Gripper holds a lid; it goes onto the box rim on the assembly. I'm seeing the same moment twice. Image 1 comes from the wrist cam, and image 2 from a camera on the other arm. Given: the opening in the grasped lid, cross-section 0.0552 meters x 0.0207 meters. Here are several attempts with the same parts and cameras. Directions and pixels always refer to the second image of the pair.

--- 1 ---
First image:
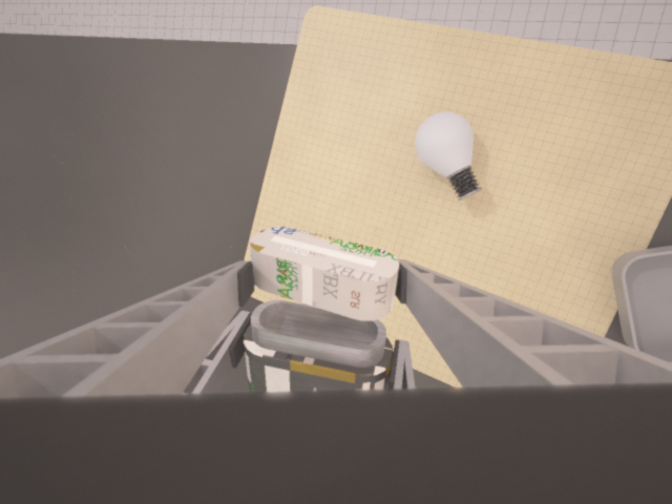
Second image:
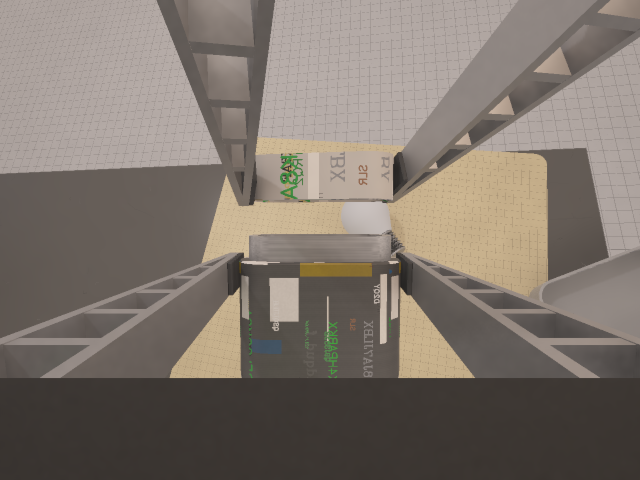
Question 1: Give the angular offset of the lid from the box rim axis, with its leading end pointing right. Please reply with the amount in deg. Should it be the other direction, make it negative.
0
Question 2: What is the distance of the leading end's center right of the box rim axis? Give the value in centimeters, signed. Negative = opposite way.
-0.01
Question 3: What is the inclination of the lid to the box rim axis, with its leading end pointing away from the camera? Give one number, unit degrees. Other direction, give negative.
0
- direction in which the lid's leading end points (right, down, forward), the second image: [0.00, 1.00, 0.07]

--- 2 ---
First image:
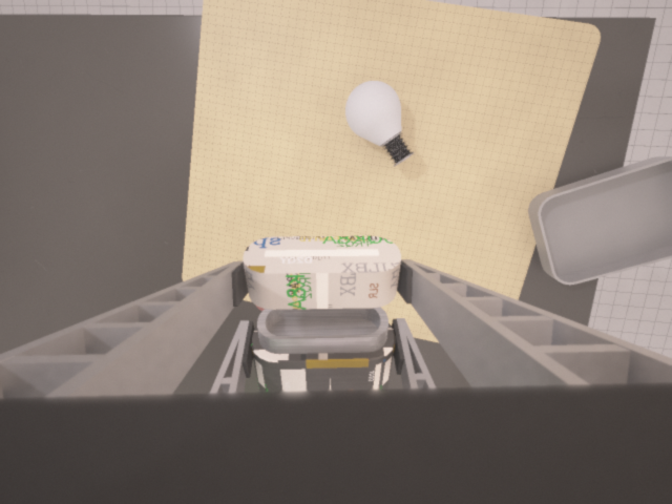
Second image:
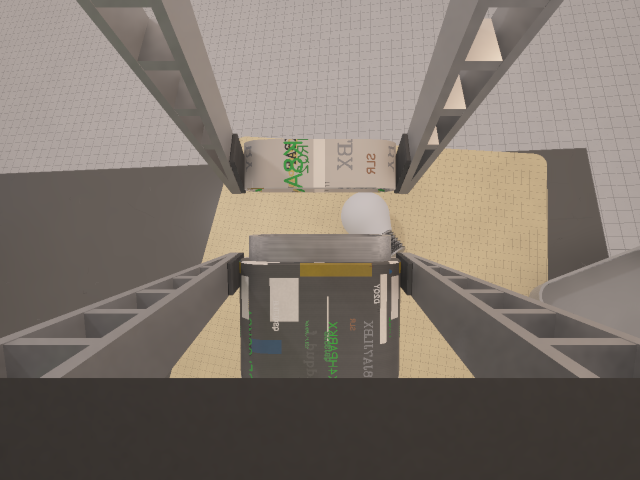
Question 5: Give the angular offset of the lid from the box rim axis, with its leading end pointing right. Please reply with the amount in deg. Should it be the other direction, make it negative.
0
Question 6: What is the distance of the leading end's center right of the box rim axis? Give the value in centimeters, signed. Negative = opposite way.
0.00
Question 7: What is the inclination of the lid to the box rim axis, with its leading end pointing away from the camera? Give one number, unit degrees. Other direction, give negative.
0
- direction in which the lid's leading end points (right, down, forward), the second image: [0.00, 1.00, 0.07]

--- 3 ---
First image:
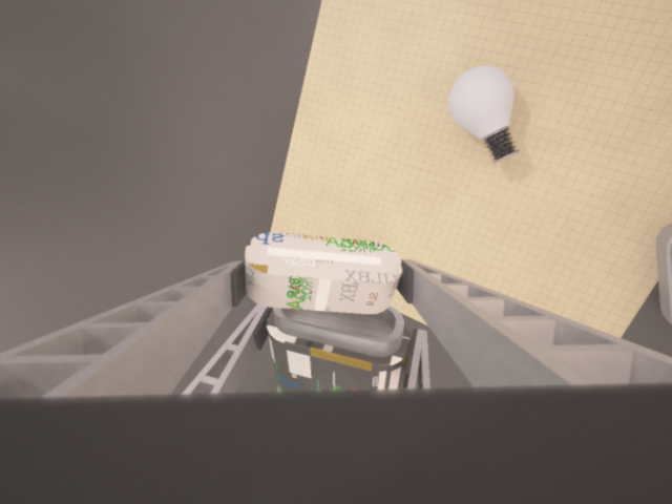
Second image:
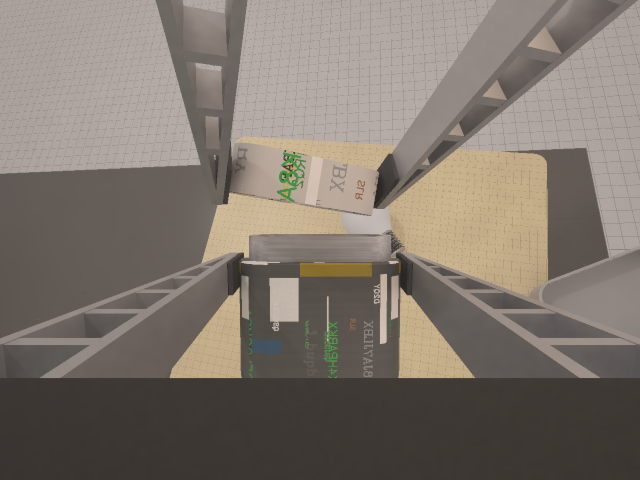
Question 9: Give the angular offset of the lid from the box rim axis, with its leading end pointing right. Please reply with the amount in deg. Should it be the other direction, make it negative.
-9
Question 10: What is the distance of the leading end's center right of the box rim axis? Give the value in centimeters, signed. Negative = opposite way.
-0.69
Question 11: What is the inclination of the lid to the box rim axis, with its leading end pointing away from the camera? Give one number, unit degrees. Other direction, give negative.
0
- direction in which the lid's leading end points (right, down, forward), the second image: [-0.16, 0.99, 0.07]

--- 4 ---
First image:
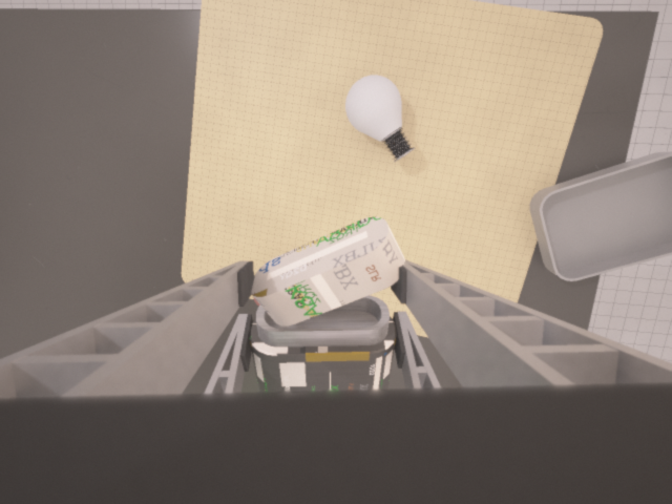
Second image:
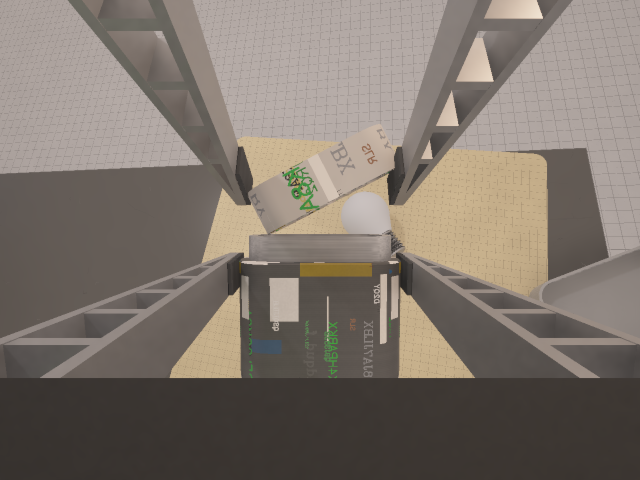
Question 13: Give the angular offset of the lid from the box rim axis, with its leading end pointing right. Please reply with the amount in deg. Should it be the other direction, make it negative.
+27
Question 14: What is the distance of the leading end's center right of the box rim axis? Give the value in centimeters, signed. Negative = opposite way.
+0.54
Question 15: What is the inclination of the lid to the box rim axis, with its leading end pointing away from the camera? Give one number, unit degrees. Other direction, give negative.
0
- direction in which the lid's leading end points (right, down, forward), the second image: [0.46, 0.89, 0.05]
